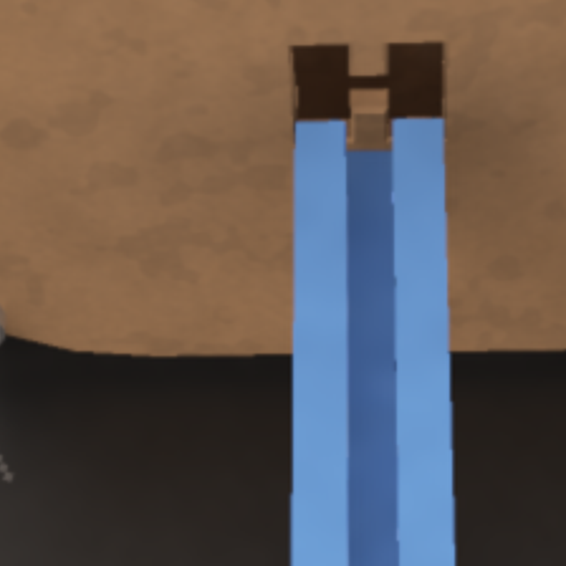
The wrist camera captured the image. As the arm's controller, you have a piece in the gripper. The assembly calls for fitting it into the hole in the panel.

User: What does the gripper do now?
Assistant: It's lined up and straight, so slide it straight in.
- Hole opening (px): (369, 94)
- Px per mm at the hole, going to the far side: 11.1
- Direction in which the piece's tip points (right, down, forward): [0.01, -0.90, 0.43]
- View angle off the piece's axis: 53.4°
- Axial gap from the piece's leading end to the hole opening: 5 mm
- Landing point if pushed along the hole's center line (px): (369, 94)
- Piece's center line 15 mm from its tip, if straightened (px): (371, 391)
